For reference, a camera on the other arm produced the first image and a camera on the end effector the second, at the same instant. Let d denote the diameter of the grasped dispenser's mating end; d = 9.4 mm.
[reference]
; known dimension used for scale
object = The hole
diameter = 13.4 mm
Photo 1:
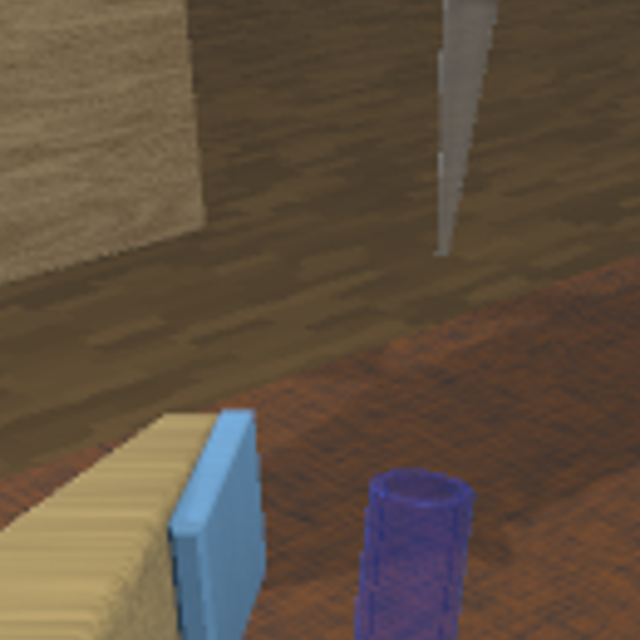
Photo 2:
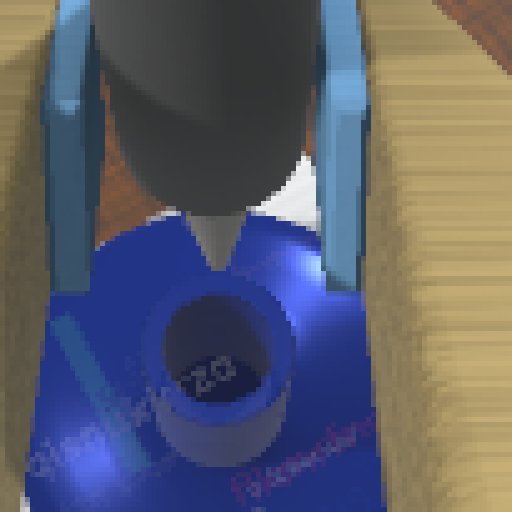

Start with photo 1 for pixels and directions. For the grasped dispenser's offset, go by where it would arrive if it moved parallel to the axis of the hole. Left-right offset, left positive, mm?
1.4 mm
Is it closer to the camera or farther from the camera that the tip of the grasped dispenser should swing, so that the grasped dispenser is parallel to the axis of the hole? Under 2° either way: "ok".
ok
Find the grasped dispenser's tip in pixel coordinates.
(442, 254)
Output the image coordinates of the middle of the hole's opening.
(422, 486)
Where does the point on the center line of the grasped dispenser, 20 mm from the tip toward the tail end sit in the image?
(455, 138)
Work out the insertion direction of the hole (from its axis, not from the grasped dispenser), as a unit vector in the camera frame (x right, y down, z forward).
[-0.14, 0.95, 0.27]
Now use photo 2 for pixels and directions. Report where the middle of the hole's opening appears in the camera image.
(217, 348)
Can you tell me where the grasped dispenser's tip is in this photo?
(218, 262)
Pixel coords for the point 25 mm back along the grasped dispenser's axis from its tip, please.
(215, 197)
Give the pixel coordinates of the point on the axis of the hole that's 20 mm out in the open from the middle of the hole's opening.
(217, 317)
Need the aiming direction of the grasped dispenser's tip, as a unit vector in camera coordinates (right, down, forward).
[0.01, 0.37, 0.93]
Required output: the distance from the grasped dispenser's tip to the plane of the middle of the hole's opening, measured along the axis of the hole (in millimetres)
42.1
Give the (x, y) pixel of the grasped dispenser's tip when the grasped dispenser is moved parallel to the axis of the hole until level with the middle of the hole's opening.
(220, 337)
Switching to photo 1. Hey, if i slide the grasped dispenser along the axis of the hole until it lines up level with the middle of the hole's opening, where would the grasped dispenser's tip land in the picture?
(415, 485)
